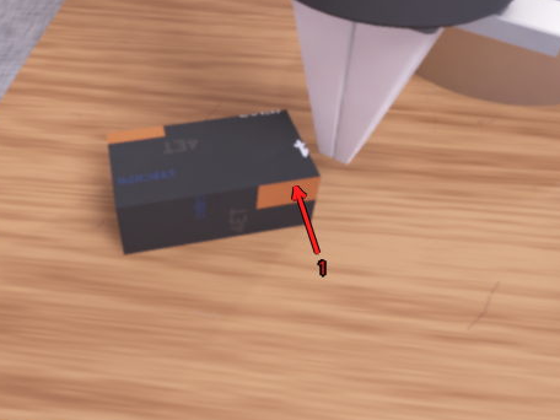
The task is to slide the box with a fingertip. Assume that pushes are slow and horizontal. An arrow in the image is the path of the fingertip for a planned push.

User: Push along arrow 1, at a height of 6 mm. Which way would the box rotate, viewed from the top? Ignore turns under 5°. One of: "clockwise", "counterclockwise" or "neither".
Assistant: counterclockwise
